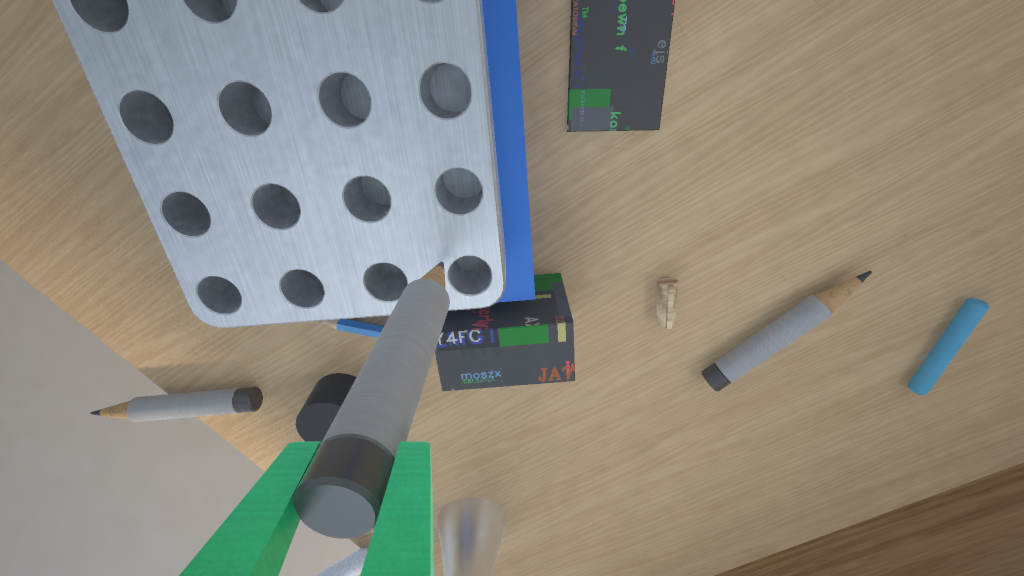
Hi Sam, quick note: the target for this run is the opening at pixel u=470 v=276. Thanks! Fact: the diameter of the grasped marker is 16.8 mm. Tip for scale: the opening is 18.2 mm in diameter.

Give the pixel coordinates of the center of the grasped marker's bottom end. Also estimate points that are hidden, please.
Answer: (441, 263)
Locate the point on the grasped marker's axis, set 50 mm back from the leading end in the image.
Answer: (414, 326)
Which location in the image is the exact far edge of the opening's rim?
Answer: (465, 294)
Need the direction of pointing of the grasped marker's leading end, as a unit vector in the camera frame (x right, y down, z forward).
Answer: [0.03, -0.45, 0.89]
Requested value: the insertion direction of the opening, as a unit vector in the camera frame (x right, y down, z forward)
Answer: [-0.01, -0.45, 0.90]
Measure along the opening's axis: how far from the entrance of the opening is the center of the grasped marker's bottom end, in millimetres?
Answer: 1.9 mm
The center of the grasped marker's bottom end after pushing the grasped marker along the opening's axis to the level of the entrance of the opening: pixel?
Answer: (442, 261)
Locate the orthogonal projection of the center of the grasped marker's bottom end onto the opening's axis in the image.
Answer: (469, 278)
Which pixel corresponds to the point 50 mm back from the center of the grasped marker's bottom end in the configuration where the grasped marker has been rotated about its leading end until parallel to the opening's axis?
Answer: (422, 326)
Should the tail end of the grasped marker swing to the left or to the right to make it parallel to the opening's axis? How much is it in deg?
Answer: Right, 3°
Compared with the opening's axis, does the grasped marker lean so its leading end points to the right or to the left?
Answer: Right
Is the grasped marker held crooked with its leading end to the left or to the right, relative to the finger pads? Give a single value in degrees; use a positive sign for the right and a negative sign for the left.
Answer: 3
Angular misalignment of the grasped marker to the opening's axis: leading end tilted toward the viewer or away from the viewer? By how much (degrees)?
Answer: Toward, 1°
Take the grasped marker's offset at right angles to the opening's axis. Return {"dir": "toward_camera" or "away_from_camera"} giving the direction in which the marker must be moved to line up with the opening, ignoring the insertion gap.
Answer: {"dir": "away_from_camera"}
